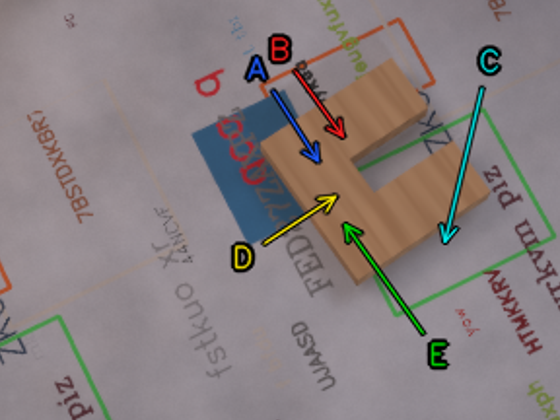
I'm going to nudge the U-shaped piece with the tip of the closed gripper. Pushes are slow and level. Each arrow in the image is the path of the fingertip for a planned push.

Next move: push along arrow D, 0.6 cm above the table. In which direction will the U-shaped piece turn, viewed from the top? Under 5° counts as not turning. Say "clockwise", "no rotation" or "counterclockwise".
no rotation

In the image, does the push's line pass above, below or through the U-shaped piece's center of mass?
Through it

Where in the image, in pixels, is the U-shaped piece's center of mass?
[369, 174]

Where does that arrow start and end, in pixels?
From [264, 243] to [335, 196]
